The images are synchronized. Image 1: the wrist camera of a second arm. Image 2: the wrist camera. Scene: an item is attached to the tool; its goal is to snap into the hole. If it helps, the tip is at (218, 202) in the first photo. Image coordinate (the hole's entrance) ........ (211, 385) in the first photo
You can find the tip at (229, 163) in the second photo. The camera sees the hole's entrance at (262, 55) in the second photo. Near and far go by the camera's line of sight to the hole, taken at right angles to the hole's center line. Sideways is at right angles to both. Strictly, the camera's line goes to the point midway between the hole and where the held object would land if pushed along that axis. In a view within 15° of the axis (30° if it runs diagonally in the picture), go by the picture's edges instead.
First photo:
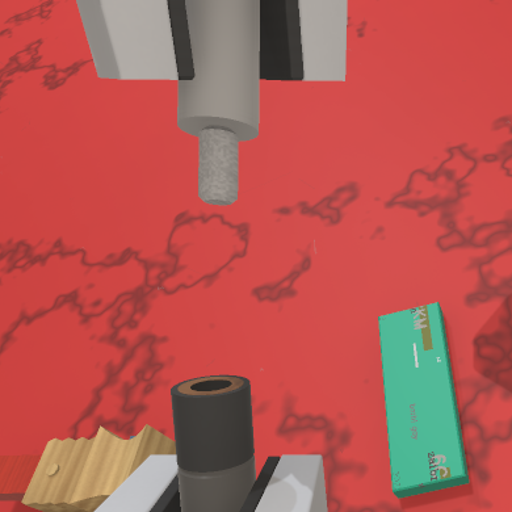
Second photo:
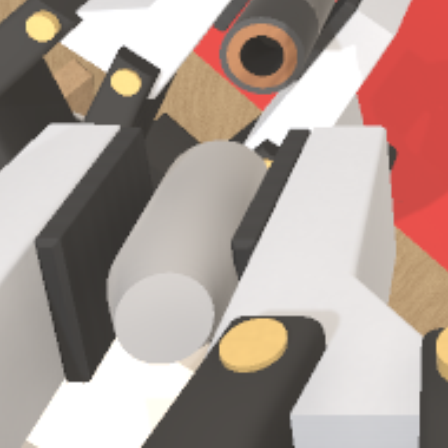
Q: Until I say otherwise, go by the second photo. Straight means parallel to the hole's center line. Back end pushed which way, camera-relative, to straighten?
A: Away from the camera.
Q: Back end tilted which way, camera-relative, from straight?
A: Toward the camera.
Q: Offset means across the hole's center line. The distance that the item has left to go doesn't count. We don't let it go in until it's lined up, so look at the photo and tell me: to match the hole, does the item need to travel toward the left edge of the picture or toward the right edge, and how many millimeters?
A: Toward the left edge, 3.1 mm
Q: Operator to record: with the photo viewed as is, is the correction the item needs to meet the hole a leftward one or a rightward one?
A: Leftward
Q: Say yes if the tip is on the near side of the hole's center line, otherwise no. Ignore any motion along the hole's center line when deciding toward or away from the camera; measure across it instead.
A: No
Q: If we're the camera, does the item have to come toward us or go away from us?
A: toward us
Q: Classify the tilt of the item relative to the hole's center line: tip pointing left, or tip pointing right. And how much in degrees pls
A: 1° left
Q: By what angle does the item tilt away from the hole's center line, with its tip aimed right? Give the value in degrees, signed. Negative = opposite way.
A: -1
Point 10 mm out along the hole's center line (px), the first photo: (206, 323)
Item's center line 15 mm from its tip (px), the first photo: (219, 103)
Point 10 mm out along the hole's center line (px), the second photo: (245, 83)
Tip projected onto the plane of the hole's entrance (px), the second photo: (279, 70)
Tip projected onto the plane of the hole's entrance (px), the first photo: (230, 386)
